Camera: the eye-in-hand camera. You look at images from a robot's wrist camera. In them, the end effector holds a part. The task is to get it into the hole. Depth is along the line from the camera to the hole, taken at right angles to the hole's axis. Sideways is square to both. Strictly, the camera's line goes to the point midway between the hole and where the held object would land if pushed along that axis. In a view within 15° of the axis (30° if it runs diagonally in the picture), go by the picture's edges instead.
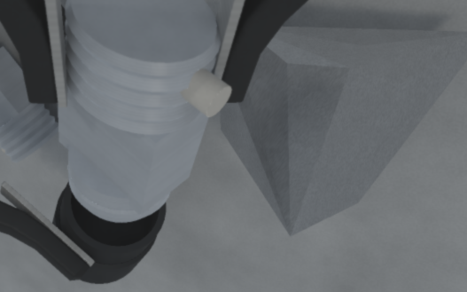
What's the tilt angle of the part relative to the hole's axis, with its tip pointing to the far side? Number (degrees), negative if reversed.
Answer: -8.7
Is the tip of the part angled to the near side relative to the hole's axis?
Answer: yes
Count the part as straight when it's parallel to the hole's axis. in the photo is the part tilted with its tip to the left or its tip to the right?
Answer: right
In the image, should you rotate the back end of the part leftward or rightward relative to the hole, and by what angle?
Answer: Rightward, 10.8°
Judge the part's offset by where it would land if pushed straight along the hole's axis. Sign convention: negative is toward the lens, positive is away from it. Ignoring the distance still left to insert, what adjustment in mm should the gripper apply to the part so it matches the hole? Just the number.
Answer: 5.4
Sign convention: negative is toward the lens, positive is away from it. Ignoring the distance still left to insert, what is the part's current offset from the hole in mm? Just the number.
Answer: -5.4
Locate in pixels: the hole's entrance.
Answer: (115, 202)
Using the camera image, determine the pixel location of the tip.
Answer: (119, 186)
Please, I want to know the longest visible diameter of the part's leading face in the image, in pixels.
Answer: 84 px
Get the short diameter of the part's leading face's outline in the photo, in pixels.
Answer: 68 px
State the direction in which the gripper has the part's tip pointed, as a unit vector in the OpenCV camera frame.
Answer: [-0.07, 0.59, 0.81]
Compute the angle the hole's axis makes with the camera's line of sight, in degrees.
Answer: 23.2 degrees
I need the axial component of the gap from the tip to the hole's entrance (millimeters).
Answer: 24.4 mm
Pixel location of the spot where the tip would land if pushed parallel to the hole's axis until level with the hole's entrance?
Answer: (105, 214)
